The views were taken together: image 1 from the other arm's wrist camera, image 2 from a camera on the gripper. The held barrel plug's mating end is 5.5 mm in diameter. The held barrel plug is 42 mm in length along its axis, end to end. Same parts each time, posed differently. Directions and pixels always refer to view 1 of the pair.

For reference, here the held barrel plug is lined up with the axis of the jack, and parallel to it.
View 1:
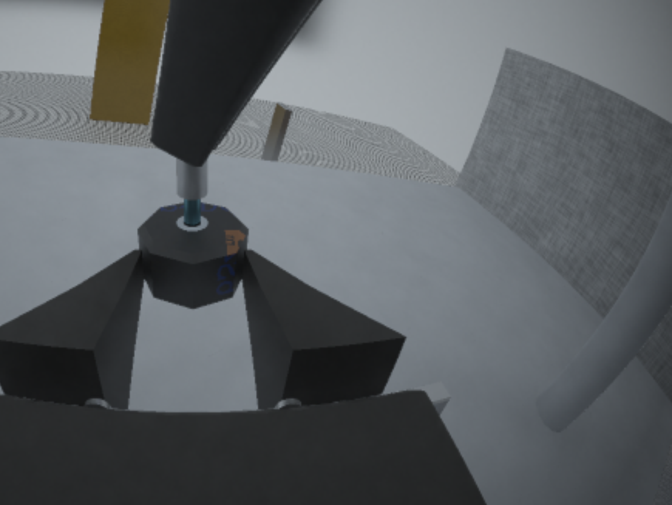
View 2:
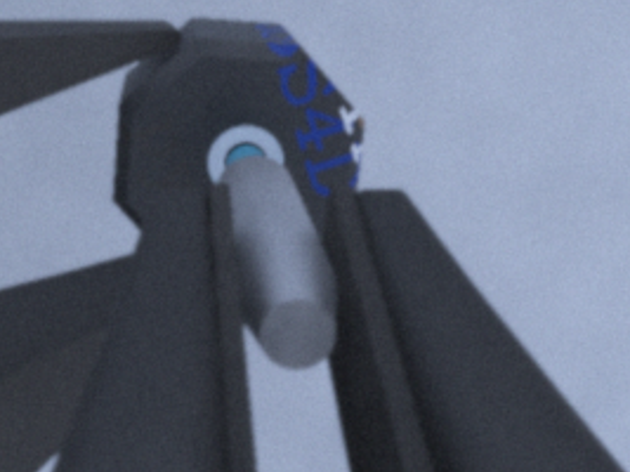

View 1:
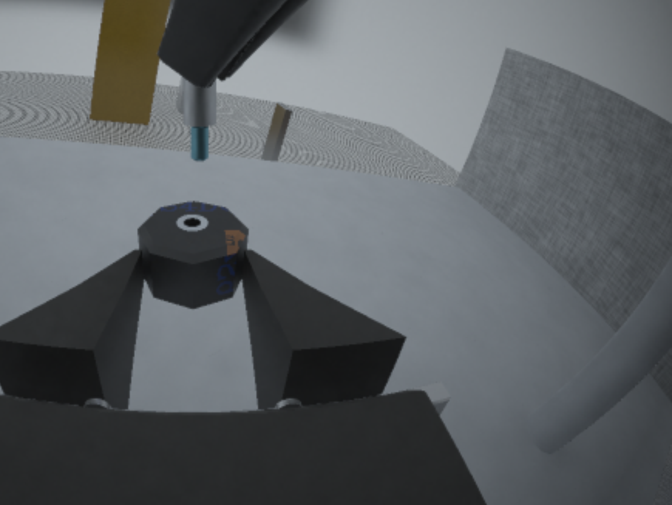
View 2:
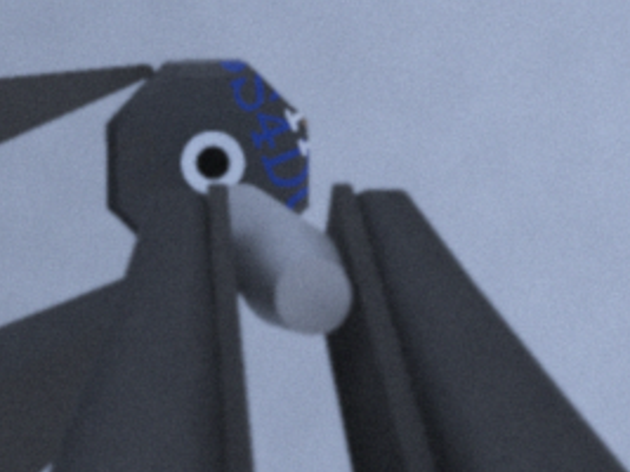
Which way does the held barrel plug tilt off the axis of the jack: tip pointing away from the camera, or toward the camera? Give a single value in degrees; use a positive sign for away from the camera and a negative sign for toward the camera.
-7.6
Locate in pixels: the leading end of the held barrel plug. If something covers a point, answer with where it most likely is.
(199, 159)
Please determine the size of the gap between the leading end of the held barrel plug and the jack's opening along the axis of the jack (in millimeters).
23 mm

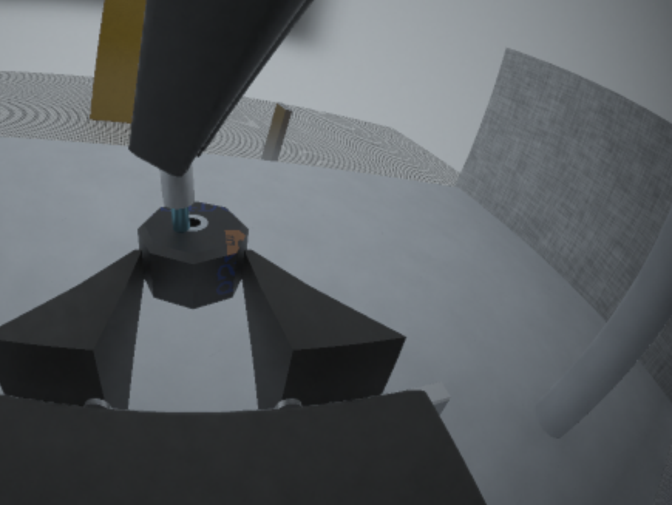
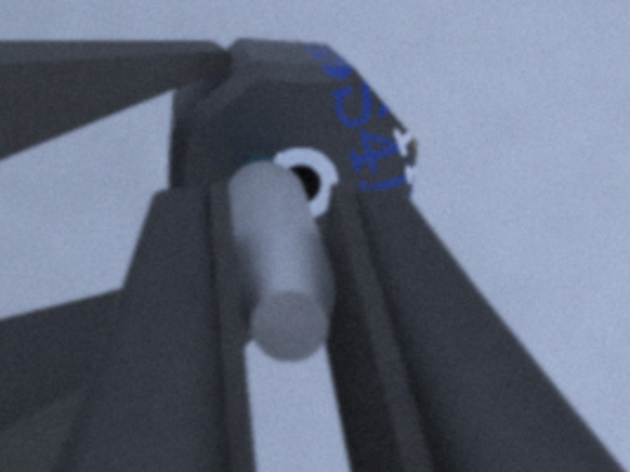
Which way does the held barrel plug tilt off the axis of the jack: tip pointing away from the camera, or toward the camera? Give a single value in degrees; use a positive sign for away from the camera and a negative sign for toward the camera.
2.6
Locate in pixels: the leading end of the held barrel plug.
(181, 229)
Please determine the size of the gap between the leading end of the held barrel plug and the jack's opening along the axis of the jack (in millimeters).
0 mm

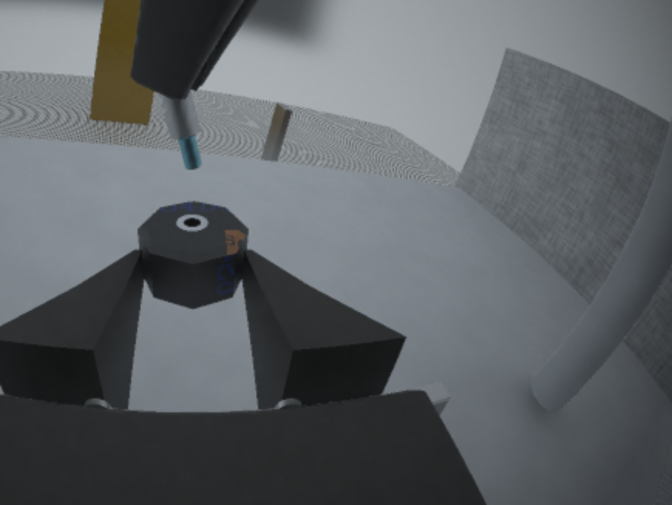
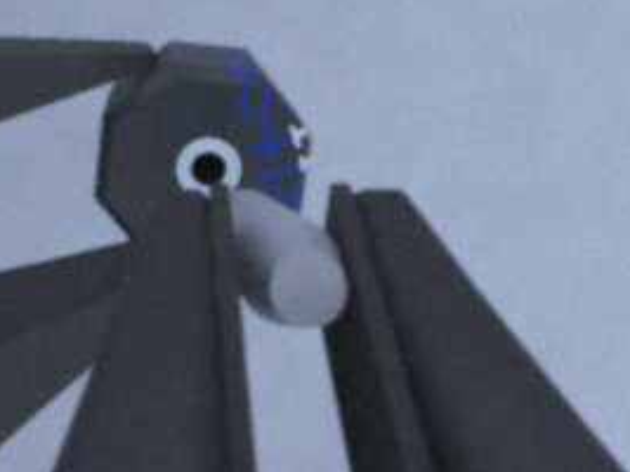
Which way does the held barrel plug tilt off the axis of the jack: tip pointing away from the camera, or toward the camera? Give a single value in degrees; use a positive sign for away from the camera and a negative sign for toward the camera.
-8.3
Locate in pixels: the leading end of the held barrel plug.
(194, 167)
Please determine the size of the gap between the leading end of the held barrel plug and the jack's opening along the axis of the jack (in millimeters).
19 mm

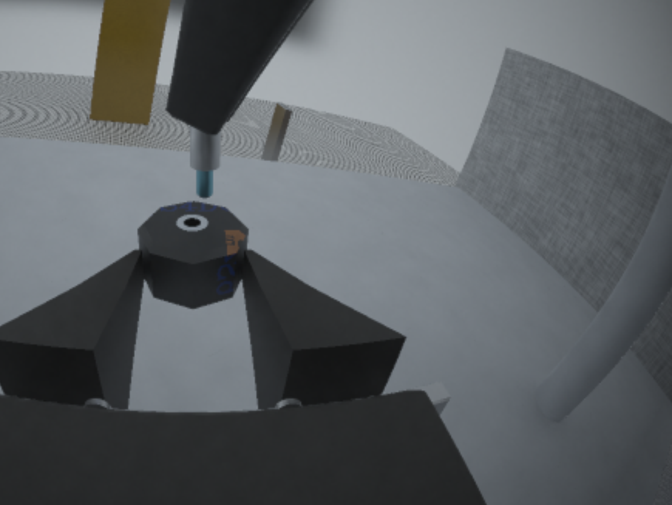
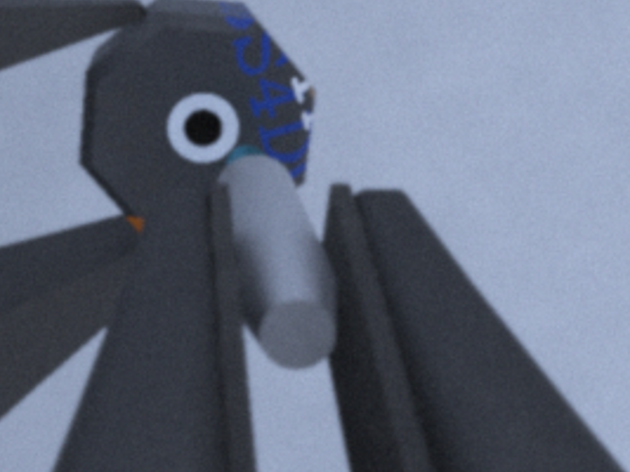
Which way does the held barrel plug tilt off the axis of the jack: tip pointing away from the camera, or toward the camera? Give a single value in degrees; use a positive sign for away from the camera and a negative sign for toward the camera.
0.0
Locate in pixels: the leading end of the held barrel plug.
(204, 195)
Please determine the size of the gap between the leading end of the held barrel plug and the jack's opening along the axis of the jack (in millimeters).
8 mm
